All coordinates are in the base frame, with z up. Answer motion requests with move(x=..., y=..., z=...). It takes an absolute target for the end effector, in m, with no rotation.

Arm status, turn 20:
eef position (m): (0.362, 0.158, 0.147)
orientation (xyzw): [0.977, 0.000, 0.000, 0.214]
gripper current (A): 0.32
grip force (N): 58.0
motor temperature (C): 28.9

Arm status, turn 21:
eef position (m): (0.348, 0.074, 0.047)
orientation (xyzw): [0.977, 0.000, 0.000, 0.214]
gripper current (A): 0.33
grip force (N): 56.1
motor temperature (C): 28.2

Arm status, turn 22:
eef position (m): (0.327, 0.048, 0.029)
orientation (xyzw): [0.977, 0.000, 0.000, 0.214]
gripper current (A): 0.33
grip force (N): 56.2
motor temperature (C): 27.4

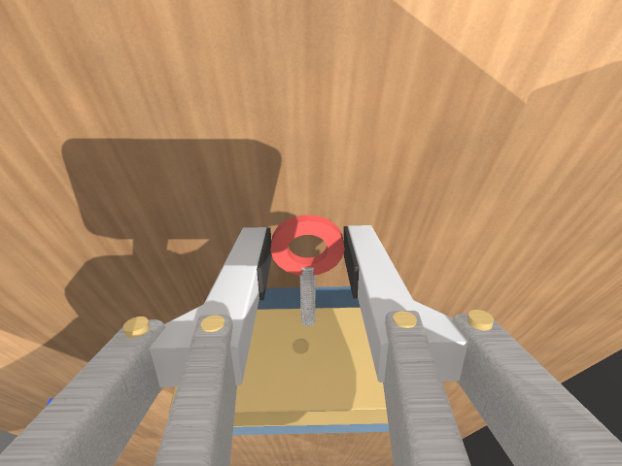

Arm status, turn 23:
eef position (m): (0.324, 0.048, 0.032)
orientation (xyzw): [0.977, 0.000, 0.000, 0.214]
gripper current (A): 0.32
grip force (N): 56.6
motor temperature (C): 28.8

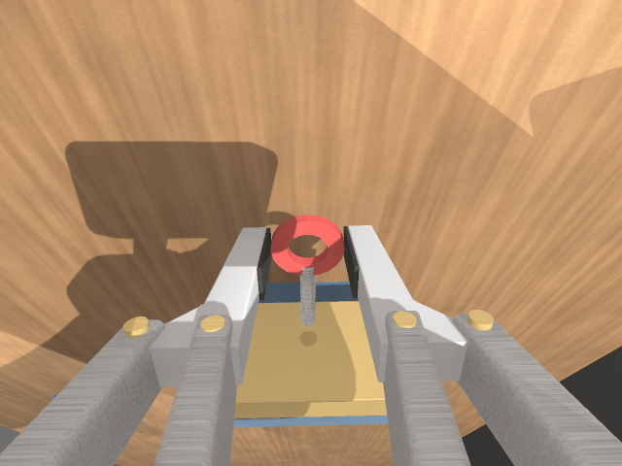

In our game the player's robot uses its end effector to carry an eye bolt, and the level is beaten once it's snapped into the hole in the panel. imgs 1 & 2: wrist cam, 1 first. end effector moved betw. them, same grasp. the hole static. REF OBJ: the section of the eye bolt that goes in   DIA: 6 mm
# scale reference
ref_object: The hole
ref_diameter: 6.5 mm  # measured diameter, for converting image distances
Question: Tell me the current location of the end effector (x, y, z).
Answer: (0.324, 0.048, 0.032)
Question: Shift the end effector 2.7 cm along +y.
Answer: move(x=0.324, y=0.075, z=0.032)
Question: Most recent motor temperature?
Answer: 28.8 C
